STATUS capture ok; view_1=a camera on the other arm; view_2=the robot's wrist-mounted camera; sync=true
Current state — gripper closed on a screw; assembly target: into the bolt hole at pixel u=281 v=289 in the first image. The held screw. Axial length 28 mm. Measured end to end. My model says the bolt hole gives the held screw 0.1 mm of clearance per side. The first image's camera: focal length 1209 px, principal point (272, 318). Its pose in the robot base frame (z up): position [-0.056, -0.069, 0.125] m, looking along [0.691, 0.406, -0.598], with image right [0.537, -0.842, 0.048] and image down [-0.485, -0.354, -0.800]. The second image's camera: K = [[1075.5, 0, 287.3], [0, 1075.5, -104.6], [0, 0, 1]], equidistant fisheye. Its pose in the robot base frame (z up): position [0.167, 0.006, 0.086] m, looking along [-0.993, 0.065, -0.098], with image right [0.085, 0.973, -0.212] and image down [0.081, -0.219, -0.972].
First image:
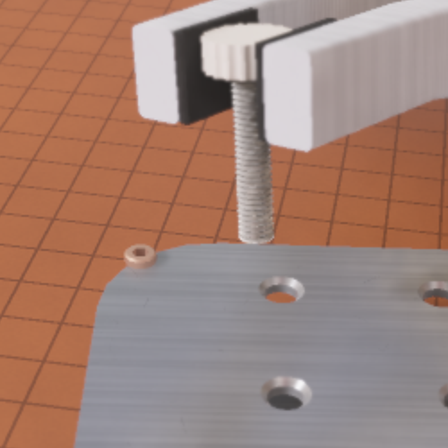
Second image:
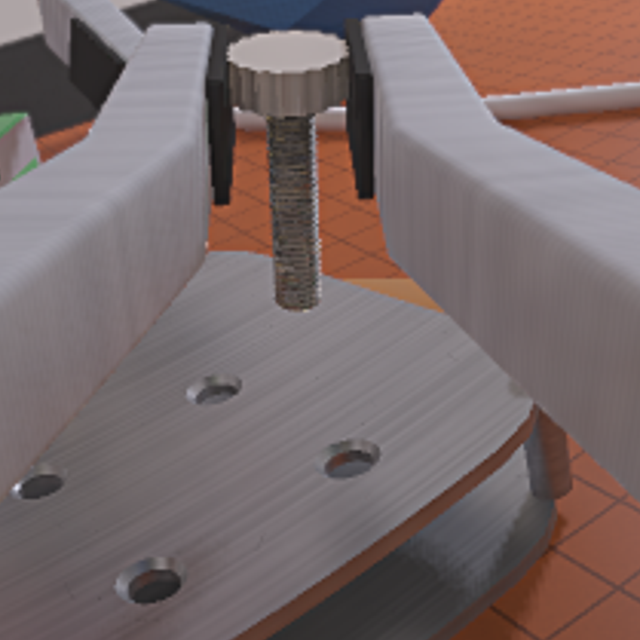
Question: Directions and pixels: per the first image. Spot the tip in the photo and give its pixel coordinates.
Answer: (256, 237)

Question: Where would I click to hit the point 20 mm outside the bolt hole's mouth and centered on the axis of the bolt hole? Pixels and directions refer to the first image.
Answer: (288, 174)

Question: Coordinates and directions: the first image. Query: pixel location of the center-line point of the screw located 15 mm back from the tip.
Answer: (252, 133)

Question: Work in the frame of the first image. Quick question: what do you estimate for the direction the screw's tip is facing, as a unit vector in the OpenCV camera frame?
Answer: [0.03, 0.90, 0.44]

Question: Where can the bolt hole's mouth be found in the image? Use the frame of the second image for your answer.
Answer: (347, 458)

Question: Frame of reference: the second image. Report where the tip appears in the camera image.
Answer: (298, 300)

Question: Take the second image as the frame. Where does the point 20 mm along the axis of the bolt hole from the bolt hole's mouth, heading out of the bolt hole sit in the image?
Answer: (306, 294)

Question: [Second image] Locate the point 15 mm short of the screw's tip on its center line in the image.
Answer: (292, 174)

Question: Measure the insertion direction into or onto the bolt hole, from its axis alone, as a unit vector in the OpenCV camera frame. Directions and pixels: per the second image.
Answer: [0.21, 0.97, 0.10]

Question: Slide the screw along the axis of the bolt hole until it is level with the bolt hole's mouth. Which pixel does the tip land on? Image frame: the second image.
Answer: (326, 413)

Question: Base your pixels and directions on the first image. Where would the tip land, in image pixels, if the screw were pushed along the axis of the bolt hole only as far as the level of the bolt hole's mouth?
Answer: (252, 322)

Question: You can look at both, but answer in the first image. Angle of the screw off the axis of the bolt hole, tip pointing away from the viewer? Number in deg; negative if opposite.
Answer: -10.4

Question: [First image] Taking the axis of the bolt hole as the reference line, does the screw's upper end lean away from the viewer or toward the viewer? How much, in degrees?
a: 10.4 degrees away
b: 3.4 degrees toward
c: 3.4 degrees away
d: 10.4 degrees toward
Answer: a

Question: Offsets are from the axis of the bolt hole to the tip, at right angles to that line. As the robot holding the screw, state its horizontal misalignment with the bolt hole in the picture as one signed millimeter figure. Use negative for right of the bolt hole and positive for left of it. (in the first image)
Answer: +4.0 mm

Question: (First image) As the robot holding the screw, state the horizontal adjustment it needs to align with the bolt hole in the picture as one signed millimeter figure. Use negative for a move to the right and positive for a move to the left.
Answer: -4.0 mm

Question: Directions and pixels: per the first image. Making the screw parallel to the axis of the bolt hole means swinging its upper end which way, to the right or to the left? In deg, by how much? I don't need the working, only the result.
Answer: 4.8 degrees right

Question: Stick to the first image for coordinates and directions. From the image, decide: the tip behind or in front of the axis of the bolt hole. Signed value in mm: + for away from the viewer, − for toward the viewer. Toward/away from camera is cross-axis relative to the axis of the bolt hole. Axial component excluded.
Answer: -8.8

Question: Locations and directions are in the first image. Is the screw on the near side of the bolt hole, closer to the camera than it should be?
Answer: Yes
